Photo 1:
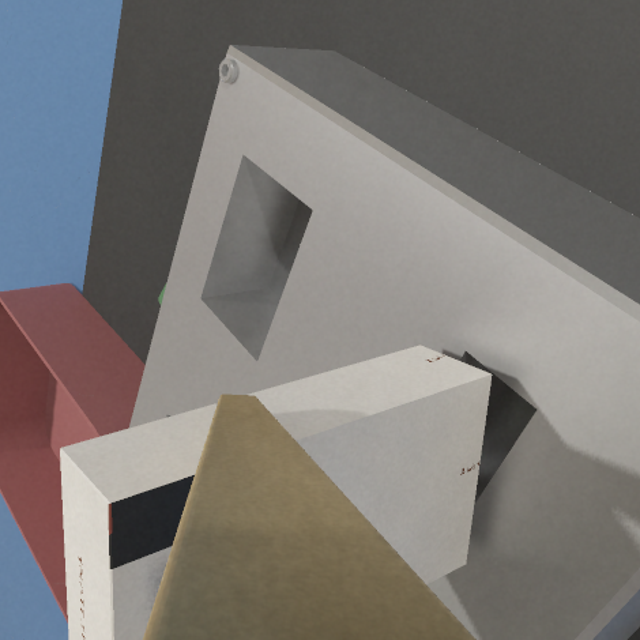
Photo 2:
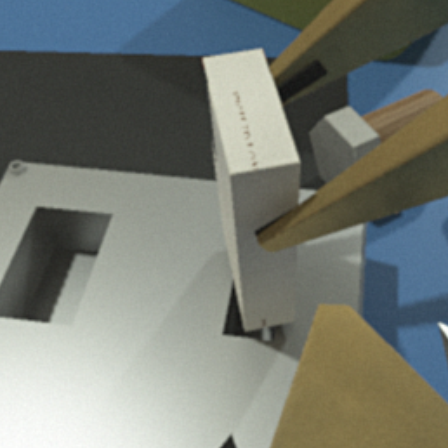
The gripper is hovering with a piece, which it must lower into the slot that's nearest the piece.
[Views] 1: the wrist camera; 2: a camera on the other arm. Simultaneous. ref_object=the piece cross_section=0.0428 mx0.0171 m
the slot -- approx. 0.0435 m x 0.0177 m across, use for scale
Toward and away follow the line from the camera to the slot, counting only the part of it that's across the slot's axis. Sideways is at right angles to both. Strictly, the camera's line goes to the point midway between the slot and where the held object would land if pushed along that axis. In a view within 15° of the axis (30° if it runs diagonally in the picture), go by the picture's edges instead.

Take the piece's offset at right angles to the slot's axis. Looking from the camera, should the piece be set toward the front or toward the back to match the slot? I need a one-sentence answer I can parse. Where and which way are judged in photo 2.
It should be set toward the front.
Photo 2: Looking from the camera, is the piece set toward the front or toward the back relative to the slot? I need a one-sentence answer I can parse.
It is set toward the back.
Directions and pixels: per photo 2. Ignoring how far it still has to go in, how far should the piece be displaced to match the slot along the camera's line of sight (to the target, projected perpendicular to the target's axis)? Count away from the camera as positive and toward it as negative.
-1.8 mm
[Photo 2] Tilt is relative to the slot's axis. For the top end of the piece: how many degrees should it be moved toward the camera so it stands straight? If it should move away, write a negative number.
-2°
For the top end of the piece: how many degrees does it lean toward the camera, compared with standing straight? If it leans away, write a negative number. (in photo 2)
+2°
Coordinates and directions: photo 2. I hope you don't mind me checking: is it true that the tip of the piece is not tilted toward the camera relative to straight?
Yes
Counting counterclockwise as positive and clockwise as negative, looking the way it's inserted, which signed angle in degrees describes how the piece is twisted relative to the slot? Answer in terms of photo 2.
20°
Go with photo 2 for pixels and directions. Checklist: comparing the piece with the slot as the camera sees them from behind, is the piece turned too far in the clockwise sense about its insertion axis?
No
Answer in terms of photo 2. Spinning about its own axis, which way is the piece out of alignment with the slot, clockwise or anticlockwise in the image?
It's out anticlockwise.
